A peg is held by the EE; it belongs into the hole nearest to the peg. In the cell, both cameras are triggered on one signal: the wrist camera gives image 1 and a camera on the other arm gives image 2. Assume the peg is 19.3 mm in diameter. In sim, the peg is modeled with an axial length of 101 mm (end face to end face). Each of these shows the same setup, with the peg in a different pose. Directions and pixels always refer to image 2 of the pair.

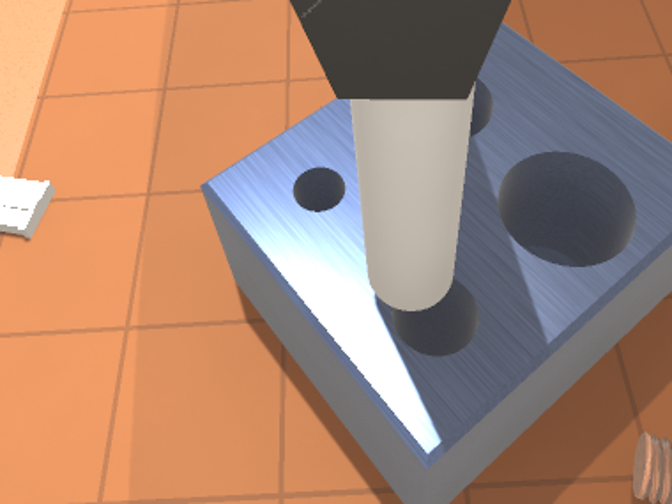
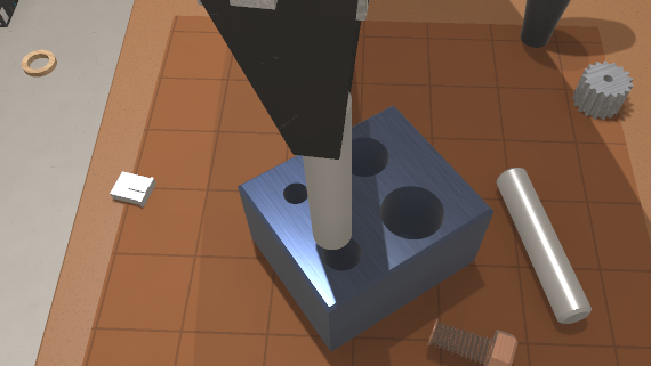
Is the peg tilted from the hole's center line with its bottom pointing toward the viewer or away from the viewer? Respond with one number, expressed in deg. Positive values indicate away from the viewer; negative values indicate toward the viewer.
3
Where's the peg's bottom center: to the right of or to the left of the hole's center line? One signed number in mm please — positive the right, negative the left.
-4.5
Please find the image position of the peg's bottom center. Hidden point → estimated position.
(332, 234)
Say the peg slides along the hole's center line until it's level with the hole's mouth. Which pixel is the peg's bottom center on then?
(332, 240)

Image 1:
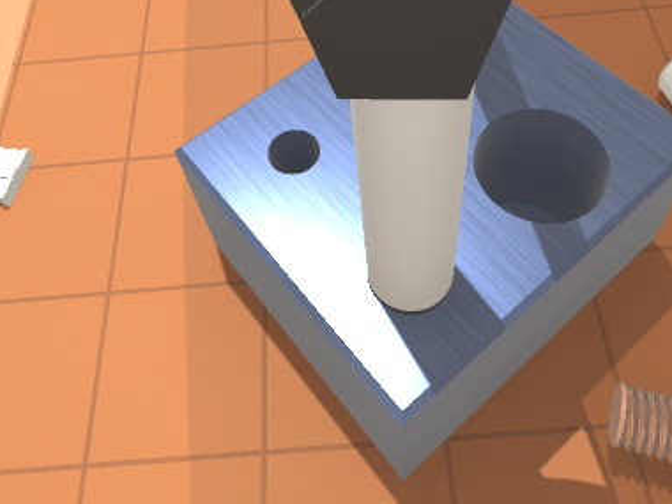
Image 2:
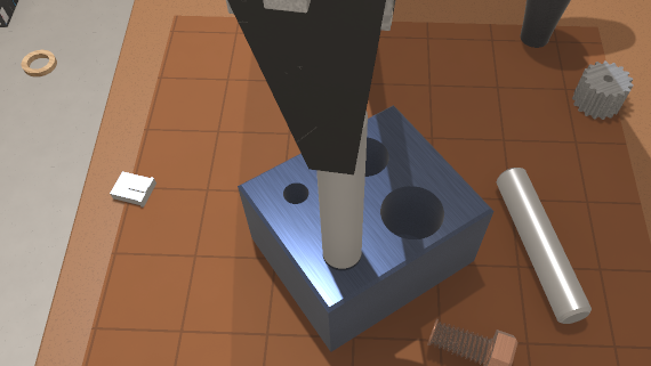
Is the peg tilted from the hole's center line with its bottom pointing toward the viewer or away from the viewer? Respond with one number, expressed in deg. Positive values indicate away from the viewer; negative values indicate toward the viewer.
0
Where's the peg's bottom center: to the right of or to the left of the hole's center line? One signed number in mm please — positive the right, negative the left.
0.0
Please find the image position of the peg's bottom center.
(342, 253)
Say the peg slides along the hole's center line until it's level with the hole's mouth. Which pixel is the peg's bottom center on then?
(342, 253)

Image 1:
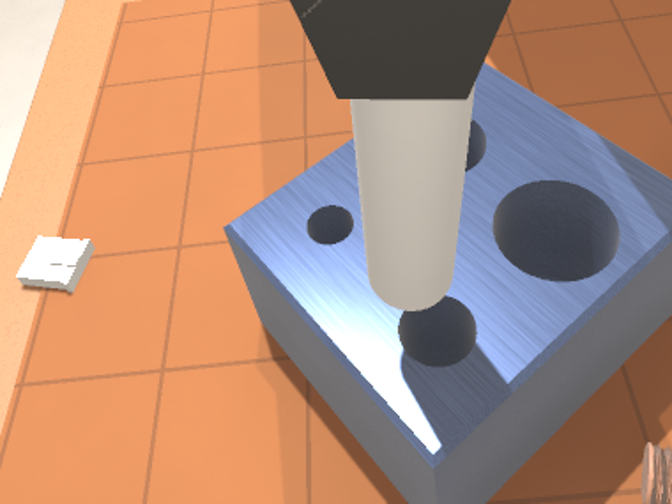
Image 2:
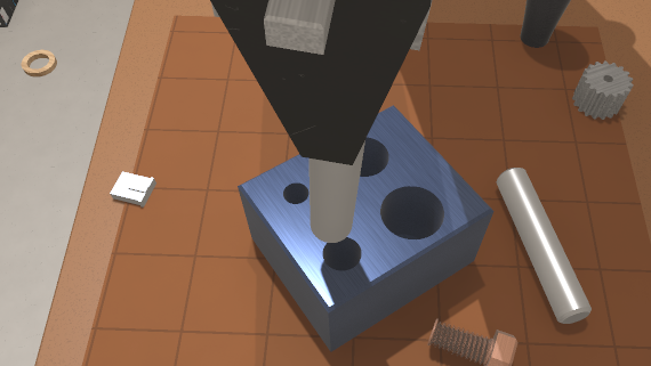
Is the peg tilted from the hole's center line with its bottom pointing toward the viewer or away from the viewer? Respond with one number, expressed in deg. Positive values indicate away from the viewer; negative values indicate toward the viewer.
9
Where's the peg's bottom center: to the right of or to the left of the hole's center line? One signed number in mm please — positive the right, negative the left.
-4.9
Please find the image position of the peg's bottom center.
(331, 225)
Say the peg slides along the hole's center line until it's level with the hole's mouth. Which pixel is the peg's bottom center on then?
(332, 251)
